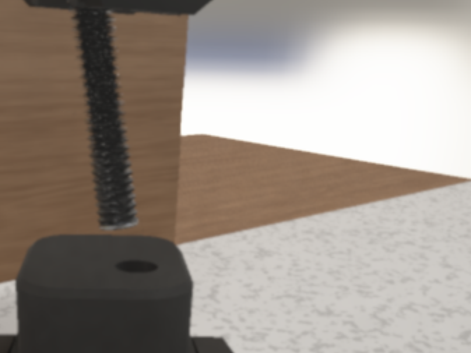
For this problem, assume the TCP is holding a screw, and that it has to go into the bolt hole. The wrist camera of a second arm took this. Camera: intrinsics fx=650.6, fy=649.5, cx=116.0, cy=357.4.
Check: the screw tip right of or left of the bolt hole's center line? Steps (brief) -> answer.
Leading end at [118, 225], bolt hole at [136, 266]
Gap along the axis ≈ 8.6 mm
Pushed straight in, it lands at [117, 282]
Its miss has a component of 18.6 px left
Scale that way ≈ 6.49 px/mm
Offset = 18.6 / 6.49 = 2.9 mm
Answer: left
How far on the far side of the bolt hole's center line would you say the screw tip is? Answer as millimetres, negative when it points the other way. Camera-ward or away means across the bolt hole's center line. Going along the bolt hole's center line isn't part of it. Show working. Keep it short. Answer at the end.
Leading end at [118, 225], bolt hole at [136, 266]
Gap along the axis ≈ 8.6 mm
Pushed straight in, it lands at [117, 282]
Its miss has a component of 16.8 px toward the camera
Scale that way ≈ 1.99 px/mm
Offset = 16.8 / 1.99 = 8.4 mm
Answer: -8.4
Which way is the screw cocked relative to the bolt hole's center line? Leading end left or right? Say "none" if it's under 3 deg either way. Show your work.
Leading end at [118, 225]
20 mm back along its center line: [99, 74]
If it were straight, that would be at [121, 72]
The difference has a component of 21.9 px left
At about 7.69 px/mm, that's 21.9 / 7.69 = 2.8 mm
Its back end leans asin(2.8 / 20) = 8° that way, so its leading end points right
Answer: right
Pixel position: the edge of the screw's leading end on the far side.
[118, 221]
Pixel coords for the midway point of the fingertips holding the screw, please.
[105, 10]
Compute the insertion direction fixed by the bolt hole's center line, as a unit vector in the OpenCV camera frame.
[-0.02, 0.91, 0.42]
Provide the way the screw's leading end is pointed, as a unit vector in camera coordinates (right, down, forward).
[0.12, 0.91, 0.40]
